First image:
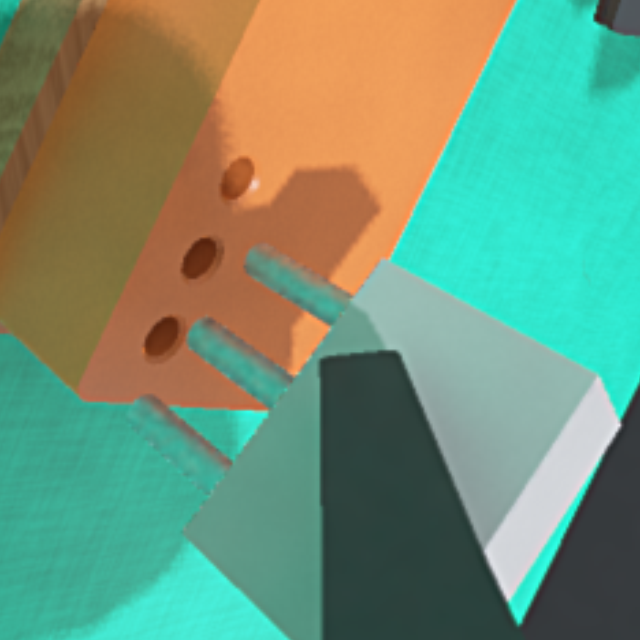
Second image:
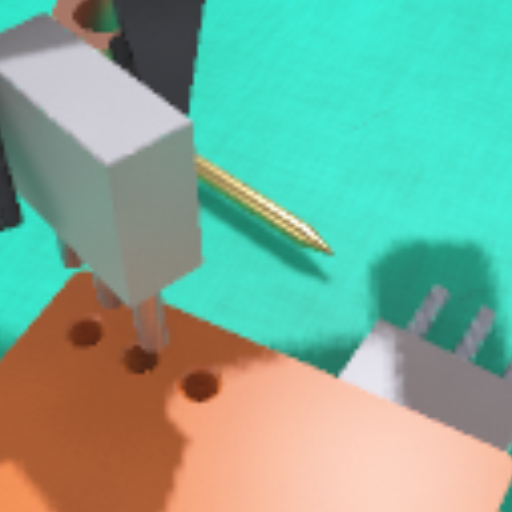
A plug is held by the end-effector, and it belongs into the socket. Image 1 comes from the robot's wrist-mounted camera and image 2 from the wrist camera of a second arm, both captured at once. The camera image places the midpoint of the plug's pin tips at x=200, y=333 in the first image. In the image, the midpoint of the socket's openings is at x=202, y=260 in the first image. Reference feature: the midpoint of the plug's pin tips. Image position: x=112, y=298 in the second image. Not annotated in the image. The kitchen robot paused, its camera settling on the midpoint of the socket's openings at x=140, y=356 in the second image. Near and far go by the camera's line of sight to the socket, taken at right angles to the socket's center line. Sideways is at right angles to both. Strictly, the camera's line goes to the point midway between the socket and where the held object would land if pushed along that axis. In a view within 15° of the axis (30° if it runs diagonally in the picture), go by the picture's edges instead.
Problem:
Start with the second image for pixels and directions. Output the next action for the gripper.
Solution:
Turn the plug 20.5° anticlockwise, as seen from its rear end. Move the plug 2.5 mm to the right and 7.6 mm nearer to the camera. Then slide it straight in.
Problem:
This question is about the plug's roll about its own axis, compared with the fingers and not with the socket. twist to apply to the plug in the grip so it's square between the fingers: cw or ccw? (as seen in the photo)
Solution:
cw
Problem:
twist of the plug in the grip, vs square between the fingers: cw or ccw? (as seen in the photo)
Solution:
ccw
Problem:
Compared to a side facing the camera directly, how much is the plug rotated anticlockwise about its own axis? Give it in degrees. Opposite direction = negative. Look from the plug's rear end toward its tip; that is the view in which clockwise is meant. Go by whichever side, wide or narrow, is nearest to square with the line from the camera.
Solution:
26.0
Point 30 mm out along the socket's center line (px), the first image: x=374, y=376
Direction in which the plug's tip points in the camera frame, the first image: [-0.64, -0.33, 0.69]
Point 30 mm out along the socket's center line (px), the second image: x=114, y=234
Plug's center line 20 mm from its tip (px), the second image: x=95, y=213
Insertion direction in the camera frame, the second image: [0.06, 0.57, 0.82]
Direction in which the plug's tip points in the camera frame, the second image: [0.03, 0.58, 0.81]
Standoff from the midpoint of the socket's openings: 7.7 mm
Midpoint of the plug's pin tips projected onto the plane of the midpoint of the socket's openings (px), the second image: x=118, y=326
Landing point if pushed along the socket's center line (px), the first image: x=162, y=304
